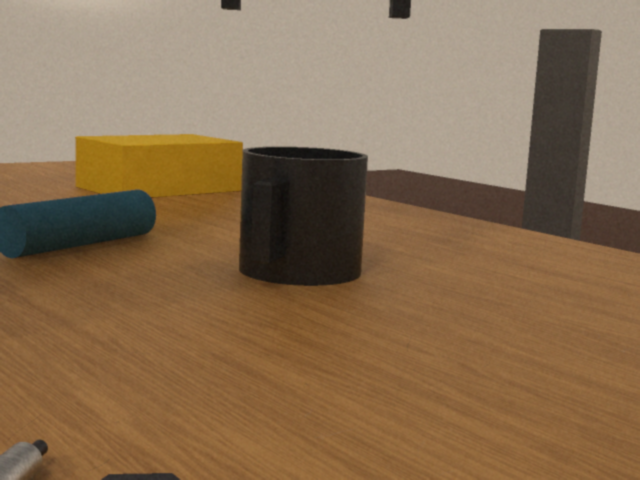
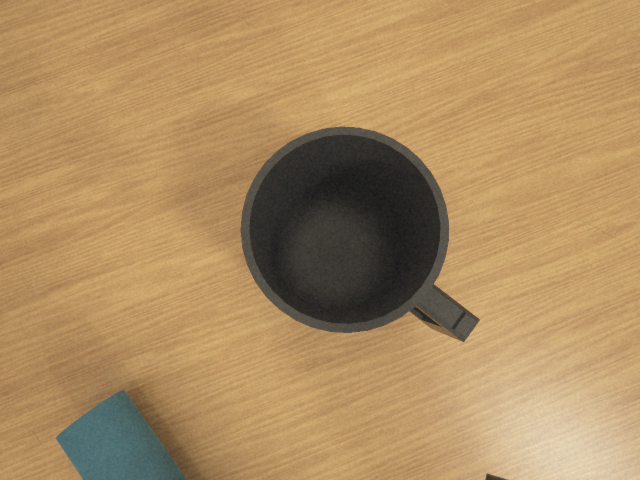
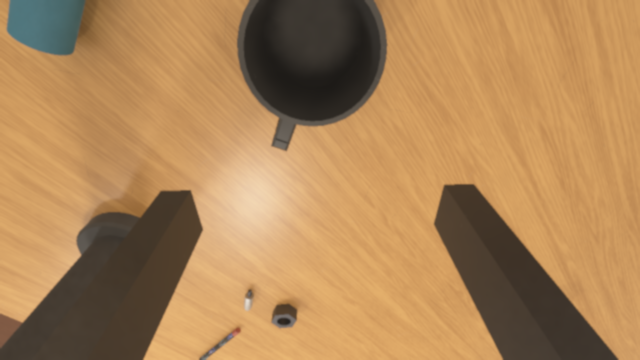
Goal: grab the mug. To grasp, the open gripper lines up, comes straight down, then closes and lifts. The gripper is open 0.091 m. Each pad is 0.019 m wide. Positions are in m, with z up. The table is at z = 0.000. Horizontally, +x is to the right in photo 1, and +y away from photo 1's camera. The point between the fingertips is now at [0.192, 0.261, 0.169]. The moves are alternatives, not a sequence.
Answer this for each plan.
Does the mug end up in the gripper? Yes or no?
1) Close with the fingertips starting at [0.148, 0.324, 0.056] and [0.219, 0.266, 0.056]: Yes
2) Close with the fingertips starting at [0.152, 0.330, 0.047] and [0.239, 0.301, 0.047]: Yes
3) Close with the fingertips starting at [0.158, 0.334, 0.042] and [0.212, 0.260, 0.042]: Yes
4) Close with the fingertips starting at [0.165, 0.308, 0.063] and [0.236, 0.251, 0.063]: No
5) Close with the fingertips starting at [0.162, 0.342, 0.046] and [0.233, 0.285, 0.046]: Yes
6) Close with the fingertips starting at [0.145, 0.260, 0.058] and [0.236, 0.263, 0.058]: Yes
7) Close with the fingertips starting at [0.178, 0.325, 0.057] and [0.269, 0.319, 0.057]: No
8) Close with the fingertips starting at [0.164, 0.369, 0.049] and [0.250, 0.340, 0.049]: No
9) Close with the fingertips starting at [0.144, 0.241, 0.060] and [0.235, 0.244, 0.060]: Yes
